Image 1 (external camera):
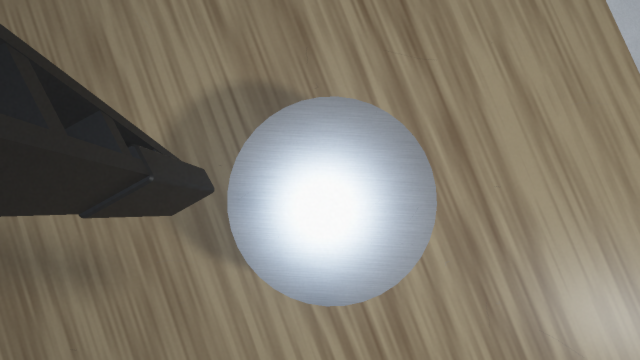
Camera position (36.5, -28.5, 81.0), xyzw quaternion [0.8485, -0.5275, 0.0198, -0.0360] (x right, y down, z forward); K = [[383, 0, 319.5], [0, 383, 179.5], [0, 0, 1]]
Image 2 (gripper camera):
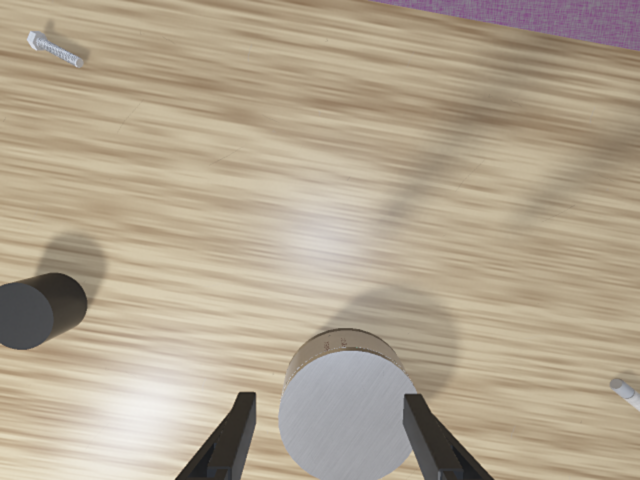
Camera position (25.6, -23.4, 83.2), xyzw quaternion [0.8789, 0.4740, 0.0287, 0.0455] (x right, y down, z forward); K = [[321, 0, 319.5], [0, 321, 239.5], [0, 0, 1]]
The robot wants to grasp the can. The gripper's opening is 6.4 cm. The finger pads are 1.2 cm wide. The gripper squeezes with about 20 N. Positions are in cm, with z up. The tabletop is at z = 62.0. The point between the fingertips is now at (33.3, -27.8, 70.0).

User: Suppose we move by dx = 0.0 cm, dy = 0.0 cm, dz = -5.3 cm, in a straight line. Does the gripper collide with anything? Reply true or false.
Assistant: true
